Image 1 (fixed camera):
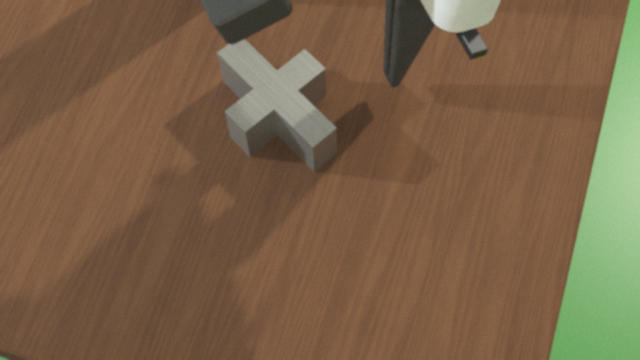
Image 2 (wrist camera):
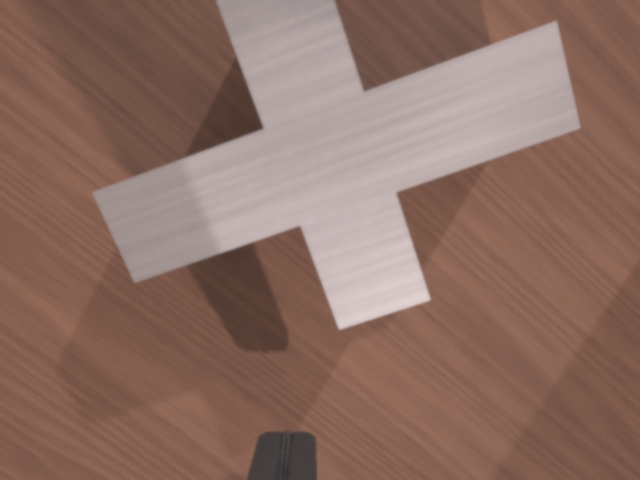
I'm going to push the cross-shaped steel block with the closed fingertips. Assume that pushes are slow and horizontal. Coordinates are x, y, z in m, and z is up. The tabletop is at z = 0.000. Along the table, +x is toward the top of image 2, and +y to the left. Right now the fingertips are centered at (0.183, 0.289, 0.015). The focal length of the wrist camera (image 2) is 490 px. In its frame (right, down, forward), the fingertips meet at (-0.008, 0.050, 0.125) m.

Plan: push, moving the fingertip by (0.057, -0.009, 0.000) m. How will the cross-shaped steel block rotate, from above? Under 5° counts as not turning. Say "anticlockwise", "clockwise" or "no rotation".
anticlockwise
